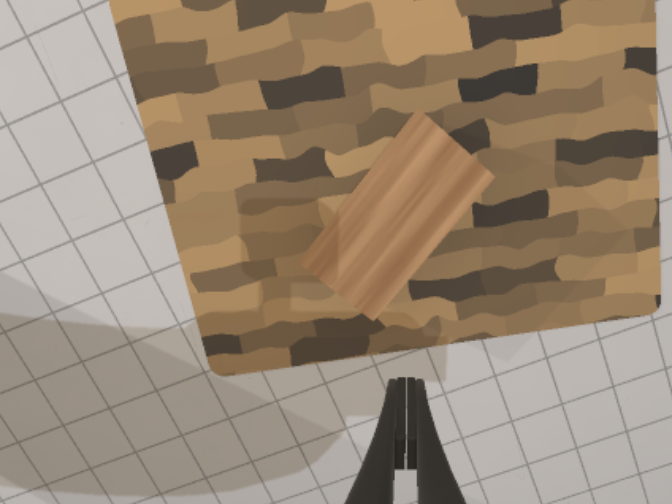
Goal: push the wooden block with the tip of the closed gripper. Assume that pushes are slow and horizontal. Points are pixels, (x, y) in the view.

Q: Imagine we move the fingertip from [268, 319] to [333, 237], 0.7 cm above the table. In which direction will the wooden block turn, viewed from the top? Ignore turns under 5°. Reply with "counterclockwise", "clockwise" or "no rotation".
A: clockwise

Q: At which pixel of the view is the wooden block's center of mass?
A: [395, 216]
